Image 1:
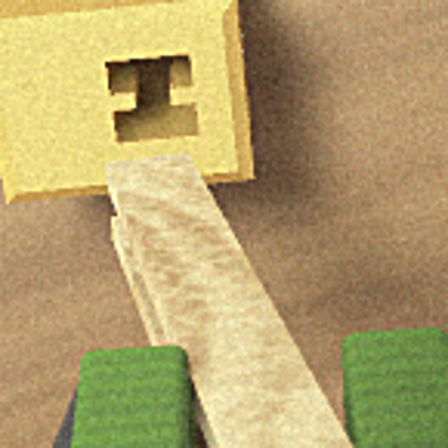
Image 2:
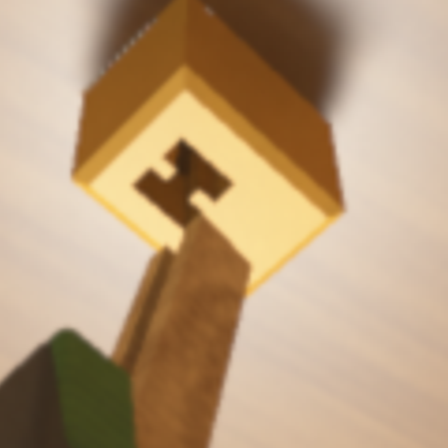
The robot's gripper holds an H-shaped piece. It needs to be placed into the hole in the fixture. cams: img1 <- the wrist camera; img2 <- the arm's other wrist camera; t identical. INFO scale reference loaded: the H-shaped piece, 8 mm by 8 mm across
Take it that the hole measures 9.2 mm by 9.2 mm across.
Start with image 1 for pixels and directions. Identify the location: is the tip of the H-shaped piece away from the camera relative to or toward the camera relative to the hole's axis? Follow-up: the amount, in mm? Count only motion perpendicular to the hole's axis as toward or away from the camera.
away, 3.1 mm

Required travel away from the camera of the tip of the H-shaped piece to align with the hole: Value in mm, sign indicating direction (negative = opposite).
-3.1

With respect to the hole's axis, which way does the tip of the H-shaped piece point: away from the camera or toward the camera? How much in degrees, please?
away, 2 degrees

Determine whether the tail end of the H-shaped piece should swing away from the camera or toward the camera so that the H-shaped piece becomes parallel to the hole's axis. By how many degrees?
away, 2 degrees

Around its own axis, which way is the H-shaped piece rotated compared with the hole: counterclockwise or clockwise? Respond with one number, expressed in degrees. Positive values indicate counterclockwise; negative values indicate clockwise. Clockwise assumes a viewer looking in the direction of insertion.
-2

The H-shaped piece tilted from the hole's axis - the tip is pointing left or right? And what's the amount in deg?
left, 10 degrees

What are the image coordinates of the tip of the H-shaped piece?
(150, 196)

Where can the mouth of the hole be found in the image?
(152, 98)

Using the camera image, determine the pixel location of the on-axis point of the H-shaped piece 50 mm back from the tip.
(255, 426)

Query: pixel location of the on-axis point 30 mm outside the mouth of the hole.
(142, 192)

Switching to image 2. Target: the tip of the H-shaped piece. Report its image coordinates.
(201, 260)

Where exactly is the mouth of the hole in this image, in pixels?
(182, 185)

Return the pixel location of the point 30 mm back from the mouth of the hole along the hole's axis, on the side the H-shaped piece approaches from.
(180, 317)

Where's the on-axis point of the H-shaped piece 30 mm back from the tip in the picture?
(160, 388)

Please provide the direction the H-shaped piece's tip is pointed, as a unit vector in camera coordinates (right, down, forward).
[0.15, -0.50, 0.85]

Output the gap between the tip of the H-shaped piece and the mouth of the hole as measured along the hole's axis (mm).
22.2 mm

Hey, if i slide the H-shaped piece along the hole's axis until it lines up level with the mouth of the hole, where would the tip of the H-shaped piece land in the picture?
(200, 167)

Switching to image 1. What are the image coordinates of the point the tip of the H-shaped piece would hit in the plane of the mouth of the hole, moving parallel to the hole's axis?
(156, 127)

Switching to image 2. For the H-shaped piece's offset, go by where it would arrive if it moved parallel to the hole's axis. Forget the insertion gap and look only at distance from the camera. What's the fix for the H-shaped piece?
Move it away from the camera.

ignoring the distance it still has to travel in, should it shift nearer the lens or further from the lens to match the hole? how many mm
further from the lens, 2.3 mm
